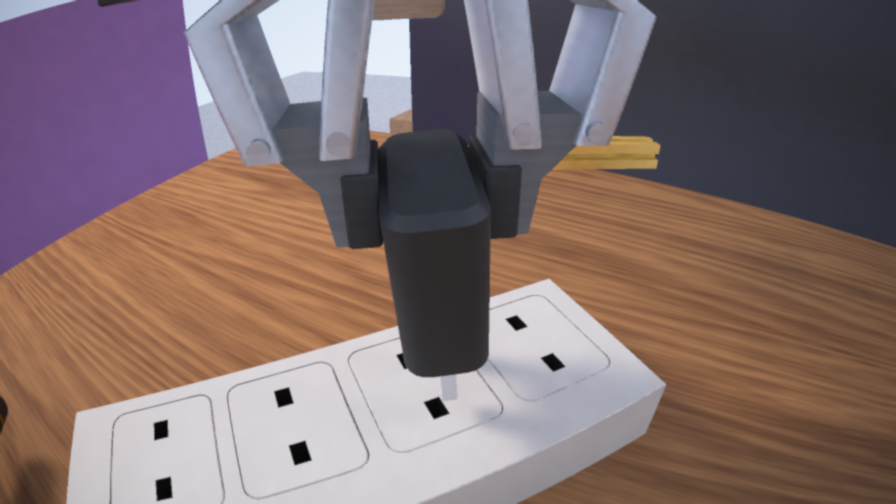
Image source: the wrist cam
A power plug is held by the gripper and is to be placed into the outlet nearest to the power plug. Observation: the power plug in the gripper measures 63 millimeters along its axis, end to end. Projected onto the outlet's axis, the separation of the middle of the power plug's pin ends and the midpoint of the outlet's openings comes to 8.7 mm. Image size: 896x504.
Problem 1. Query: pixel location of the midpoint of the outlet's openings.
[421, 382]
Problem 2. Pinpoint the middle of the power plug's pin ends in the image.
[443, 361]
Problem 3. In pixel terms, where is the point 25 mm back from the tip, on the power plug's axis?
[438, 300]
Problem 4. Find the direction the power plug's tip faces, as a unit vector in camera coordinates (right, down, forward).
[0.05, 0.78, 0.63]
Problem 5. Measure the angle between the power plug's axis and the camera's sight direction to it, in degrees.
38.3
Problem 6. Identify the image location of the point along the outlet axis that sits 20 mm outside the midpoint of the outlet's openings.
[417, 333]
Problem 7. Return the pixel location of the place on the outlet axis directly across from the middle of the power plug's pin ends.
[419, 362]
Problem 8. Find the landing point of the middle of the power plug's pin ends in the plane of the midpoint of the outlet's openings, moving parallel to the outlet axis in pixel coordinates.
[444, 381]
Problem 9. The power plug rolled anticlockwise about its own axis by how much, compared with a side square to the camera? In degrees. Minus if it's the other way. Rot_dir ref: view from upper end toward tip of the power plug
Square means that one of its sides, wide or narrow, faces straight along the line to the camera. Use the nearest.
+3.2
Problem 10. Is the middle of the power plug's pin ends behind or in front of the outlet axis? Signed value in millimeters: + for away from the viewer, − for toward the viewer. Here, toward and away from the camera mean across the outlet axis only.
0.0
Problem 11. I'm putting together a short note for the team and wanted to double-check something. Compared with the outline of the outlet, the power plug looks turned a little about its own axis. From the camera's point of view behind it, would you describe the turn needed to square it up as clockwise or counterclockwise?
Counterclockwise
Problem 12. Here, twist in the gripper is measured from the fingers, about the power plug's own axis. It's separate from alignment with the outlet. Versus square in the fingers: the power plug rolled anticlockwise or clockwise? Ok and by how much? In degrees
0.2 degrees anticlockwise
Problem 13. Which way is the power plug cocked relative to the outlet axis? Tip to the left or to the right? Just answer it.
Right
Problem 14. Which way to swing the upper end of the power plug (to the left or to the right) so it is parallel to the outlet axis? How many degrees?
2.7 degrees right
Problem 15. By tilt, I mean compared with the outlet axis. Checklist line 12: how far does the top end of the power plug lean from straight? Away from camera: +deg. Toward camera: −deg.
-6.9°
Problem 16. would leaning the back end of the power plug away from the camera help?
yes
